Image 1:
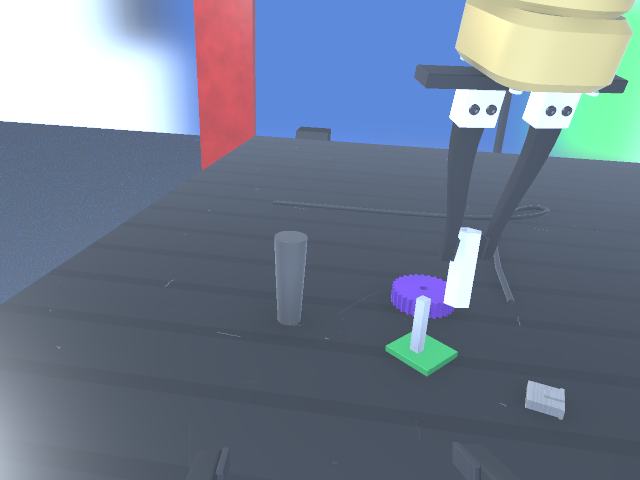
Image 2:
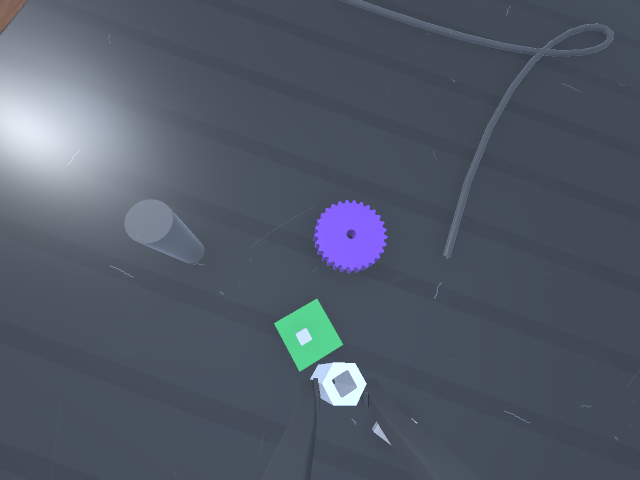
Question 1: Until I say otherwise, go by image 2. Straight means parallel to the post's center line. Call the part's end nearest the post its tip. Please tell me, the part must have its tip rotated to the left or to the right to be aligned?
To the right.
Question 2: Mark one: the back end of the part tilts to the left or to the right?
right
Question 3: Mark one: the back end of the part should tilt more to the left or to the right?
left
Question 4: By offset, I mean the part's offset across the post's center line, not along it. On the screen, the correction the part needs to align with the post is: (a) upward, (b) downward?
(a) upward
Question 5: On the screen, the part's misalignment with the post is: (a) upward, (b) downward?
(b) downward
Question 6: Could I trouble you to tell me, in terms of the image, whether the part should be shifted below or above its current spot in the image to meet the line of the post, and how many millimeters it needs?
Above, 19.3 mm
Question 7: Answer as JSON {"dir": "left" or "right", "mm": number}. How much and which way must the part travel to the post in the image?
{"dir": "left", "mm": 10.5}
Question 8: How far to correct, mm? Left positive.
10.5 mm
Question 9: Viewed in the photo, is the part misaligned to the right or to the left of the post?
Right
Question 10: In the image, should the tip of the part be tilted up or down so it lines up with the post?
up
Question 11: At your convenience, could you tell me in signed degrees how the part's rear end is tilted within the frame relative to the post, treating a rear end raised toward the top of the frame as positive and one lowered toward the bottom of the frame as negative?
+7°
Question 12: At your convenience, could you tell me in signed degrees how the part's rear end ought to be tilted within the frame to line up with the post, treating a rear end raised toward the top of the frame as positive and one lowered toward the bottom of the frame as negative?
-7°
